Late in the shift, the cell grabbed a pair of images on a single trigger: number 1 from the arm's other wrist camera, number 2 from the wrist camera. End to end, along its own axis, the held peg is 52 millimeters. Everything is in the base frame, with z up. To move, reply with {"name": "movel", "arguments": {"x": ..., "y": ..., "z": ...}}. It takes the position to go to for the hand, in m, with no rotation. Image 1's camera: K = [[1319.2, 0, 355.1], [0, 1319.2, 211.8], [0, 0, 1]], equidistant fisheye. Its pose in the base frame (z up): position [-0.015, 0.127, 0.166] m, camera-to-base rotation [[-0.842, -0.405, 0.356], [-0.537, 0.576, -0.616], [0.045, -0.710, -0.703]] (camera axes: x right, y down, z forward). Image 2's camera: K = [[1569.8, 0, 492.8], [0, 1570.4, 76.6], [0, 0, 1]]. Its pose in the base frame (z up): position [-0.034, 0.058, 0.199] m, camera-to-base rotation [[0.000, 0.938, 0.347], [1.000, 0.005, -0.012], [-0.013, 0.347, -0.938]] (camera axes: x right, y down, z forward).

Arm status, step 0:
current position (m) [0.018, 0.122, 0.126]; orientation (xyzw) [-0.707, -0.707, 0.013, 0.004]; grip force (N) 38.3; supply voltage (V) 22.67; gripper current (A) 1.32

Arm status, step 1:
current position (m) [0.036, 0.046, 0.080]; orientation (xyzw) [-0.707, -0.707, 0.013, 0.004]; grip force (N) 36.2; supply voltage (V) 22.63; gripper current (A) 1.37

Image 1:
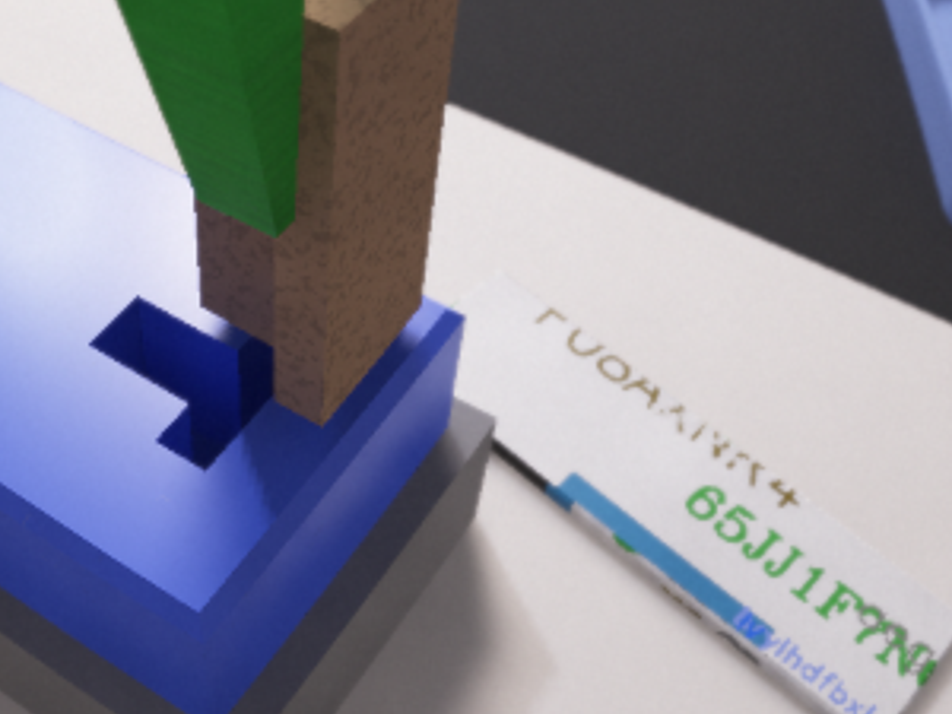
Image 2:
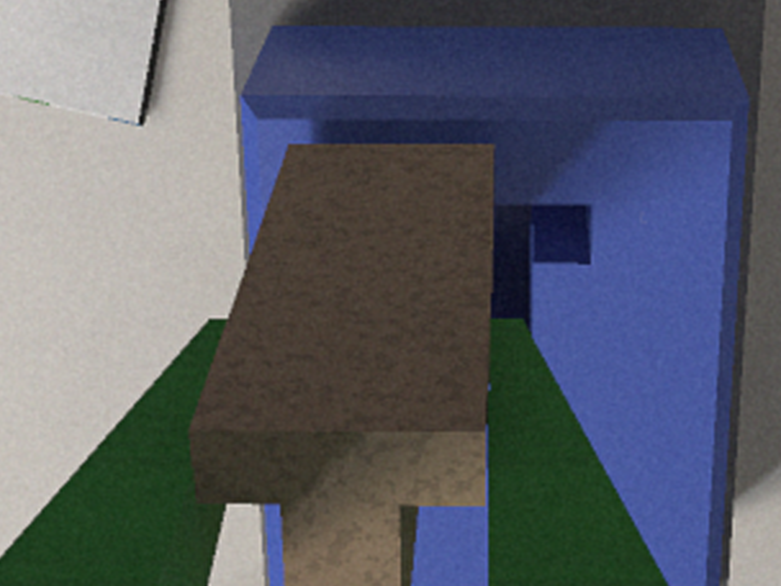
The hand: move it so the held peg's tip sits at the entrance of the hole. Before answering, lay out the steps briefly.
Now at [0.036, 0.046, 0.080]
Move by [0.008, 0.010, -0.003]
x: 0.036 + 0.008 = 0.044
y: 0.046 + 0.010 = 0.056
z: 0.080 - 0.003 = 0.077
=> {"name": "movel", "arguments": {"x": 0.044, "y": 0.056, "z": 0.077}}

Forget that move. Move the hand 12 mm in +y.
{"name": "movel", "arguments": {"x": 0.036, "y": 0.058, "z": 0.080}}

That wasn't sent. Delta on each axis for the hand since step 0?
[0.018, -0.076, -0.046]

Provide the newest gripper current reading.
1.37 A
